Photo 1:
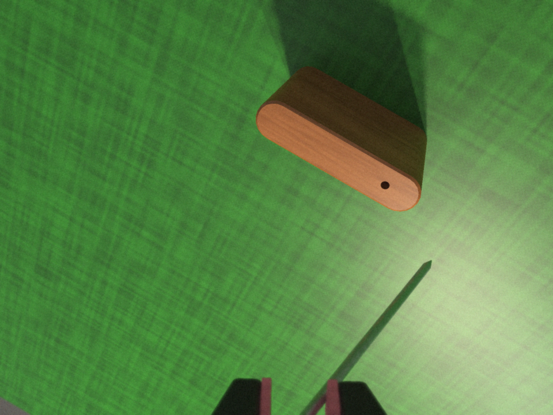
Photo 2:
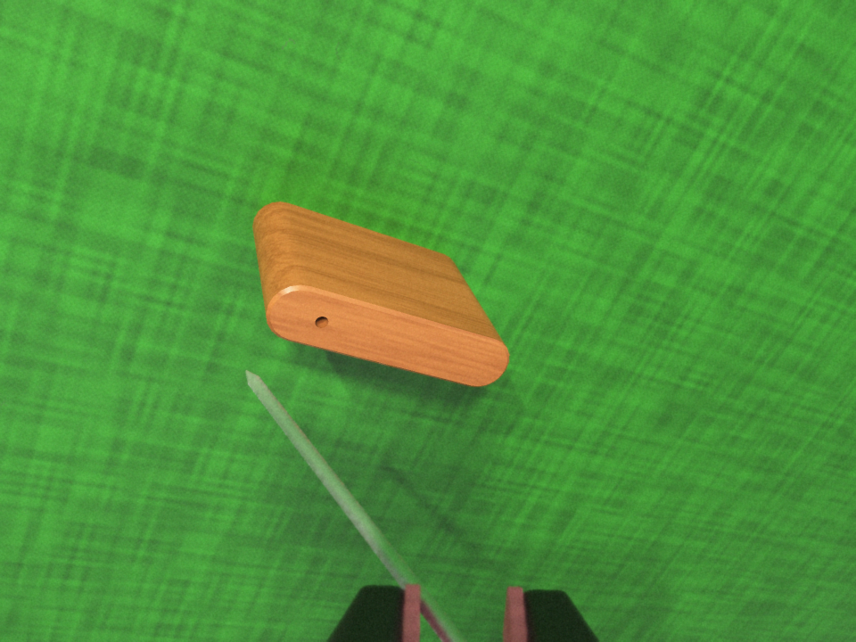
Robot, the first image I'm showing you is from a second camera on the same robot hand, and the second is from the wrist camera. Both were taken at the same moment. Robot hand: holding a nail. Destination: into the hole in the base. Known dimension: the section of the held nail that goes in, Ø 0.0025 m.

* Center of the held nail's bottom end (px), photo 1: (431, 260)
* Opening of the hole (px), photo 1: (385, 185)
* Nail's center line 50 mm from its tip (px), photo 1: (350, 361)
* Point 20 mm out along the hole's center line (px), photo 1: (378, 213)
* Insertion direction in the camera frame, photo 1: [0.29, -0.47, 0.84]
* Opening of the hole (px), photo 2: (321, 322)
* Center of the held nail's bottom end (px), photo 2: (246, 370)
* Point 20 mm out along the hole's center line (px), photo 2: (334, 370)
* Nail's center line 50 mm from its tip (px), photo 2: (379, 543)
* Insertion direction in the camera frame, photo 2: [-0.25, -0.50, 0.83]
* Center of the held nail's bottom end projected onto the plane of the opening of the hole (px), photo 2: (239, 298)
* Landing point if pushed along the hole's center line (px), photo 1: (434, 214)
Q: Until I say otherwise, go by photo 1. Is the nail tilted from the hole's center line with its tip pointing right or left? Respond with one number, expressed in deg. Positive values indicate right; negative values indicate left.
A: 19
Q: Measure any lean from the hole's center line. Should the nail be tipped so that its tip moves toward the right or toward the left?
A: Its tip should move toward the left.
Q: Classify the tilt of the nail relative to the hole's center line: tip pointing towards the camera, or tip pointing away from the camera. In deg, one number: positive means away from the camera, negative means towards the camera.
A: 1
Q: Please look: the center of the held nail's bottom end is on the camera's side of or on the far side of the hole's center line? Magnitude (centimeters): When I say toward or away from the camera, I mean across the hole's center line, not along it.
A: Far side, 0.86 cm
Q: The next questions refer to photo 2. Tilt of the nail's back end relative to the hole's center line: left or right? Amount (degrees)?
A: Right, 19°
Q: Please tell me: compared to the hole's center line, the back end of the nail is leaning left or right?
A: Right
